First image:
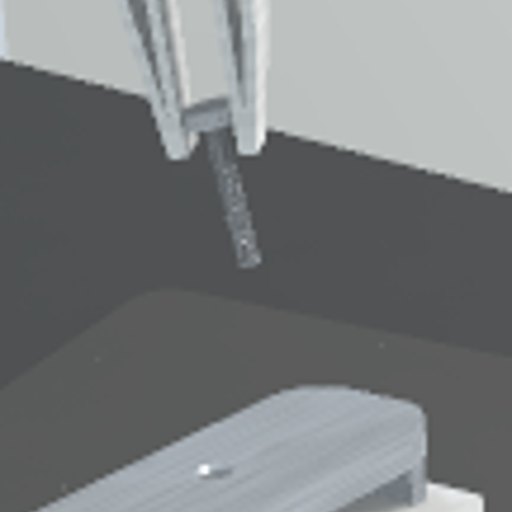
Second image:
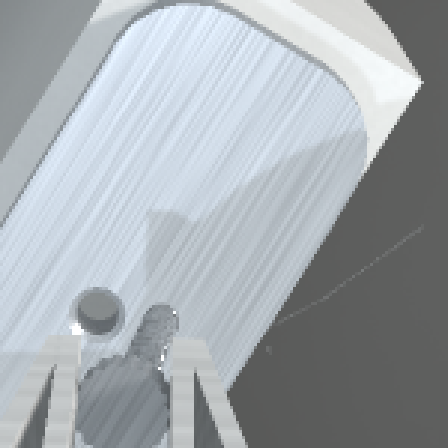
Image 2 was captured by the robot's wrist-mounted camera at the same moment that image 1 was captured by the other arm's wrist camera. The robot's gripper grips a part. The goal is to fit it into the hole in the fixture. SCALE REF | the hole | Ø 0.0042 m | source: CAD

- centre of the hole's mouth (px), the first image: (215, 471)
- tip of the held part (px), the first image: (250, 263)
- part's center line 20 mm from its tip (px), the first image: (210, 114)
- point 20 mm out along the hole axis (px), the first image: (195, 329)
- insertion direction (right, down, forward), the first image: [0.11, 0.85, 0.51]
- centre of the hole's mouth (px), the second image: (97, 315)
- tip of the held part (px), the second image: (162, 319)
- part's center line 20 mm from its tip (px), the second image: (123, 406)
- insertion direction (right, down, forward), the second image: [-0.02, -0.10, 0.99]
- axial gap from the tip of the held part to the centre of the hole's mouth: 25.9 mm
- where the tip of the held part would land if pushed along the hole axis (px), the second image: (164, 236)
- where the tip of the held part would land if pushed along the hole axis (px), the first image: (272, 447)
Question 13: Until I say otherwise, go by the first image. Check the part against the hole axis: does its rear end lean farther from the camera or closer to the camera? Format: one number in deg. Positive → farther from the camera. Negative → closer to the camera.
1
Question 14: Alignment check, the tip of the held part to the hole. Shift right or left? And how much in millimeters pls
left, 8.1 mm
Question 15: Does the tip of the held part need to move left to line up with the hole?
yes
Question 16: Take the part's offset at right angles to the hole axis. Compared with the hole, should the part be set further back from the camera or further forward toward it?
Further forward
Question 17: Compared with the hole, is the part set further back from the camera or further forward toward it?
Further back
